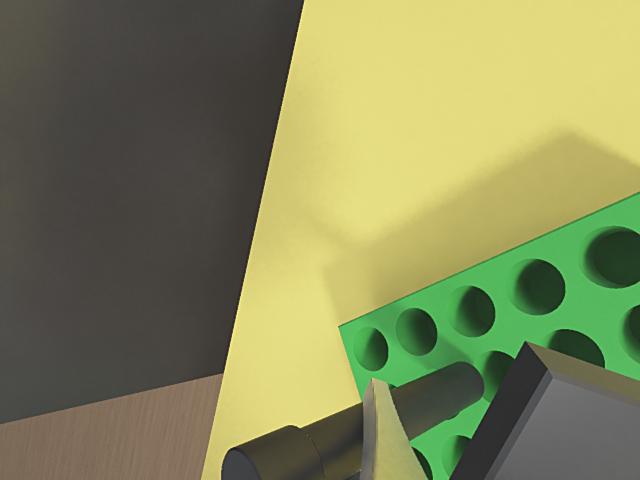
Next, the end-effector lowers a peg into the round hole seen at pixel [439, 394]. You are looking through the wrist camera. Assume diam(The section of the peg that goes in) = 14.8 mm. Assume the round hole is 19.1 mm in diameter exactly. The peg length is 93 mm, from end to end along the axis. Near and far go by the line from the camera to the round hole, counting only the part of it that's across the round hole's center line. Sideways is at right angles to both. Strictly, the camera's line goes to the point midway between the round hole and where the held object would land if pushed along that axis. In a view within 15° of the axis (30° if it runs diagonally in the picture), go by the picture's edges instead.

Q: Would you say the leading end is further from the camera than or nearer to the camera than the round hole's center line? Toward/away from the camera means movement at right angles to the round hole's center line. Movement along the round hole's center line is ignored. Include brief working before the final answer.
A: Leading end at x=465, y=382, round hole at x=439, y=394
Gap along the axis ≈ 3.0 mm
Pushed straight in, it lands at x=468, y=380
Its miss has a component of 32.1 px nearer to the camera
Scale that way ≈ 2.34 px/mm
Offset = 32.1 / 2.34 = 13.7 mm
So: Nearer

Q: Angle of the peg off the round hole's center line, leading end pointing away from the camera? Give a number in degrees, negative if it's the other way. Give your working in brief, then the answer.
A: Leading end at x=465, y=382
50 mm back along its center line: x=374, y=427
If it were straight, that would be at x=388, y=420
The difference has a component of 16.5 px further from the camera
At about 2.83 px/mm, that's 16.5 / 2.83 = 5.8 mm
Its back end leans asin(5.8 / 50) = 7° that way, so its leading end points nearer to the camera
So: -7

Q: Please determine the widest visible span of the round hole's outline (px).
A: 55

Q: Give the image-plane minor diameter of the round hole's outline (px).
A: 42

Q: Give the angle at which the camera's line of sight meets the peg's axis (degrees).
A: 34

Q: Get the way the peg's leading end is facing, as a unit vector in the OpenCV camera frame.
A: [0.73, -0.01, 0.69]

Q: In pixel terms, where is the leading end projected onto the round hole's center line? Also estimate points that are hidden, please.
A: x=435, y=395
